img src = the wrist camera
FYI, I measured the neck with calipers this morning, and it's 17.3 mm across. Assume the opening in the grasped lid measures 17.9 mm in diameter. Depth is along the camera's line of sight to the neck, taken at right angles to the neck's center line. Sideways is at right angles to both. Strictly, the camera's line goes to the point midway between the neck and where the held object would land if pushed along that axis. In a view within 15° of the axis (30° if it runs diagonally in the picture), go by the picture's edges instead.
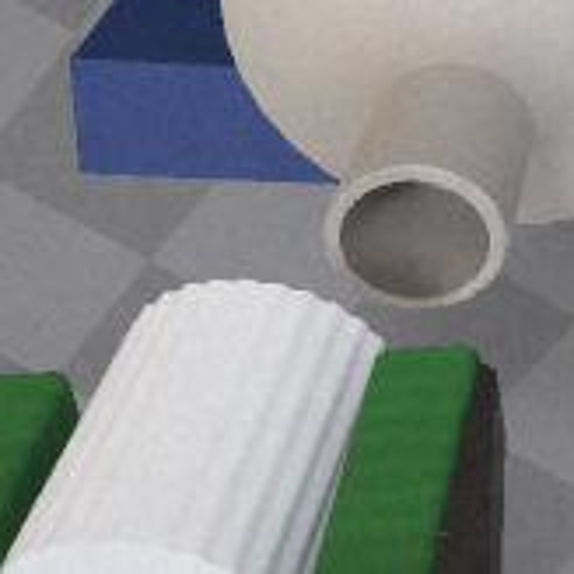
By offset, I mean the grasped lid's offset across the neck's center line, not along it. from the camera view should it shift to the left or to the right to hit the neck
to the right
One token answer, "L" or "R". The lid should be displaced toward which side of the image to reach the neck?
R
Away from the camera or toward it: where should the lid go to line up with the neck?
Away from it
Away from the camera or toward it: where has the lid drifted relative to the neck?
Toward it
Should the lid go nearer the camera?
No
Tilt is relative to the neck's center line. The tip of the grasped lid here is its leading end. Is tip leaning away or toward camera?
toward
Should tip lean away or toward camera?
away
